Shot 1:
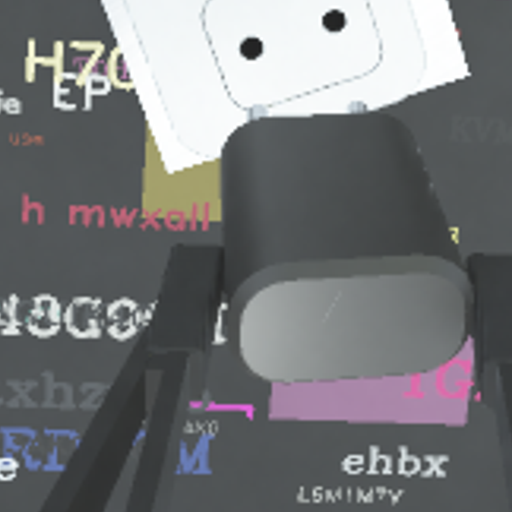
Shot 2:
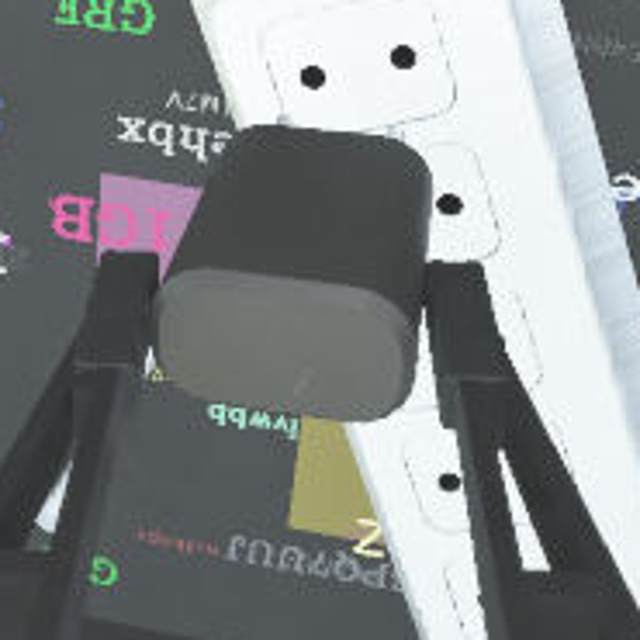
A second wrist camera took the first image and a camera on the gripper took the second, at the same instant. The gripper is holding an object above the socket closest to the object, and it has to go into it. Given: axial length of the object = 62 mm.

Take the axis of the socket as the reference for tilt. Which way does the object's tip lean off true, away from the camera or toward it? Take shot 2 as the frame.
Away

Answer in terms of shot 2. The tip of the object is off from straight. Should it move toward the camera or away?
toward

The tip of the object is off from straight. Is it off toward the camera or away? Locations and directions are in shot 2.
away

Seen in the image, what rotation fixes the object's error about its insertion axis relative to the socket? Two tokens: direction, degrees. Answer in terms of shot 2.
anticlockwise 18

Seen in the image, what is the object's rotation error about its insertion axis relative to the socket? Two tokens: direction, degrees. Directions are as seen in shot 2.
clockwise 18

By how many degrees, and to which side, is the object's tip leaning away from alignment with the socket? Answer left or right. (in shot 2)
3 degrees, right

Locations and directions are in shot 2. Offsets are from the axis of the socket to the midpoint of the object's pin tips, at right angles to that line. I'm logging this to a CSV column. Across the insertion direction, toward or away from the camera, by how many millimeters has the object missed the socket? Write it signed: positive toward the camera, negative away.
4

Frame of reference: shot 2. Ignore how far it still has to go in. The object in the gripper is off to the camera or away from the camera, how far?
To the camera, 4 mm.

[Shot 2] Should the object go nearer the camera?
No

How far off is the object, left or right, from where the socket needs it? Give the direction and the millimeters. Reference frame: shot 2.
2 mm left

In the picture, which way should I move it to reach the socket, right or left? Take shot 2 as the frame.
right
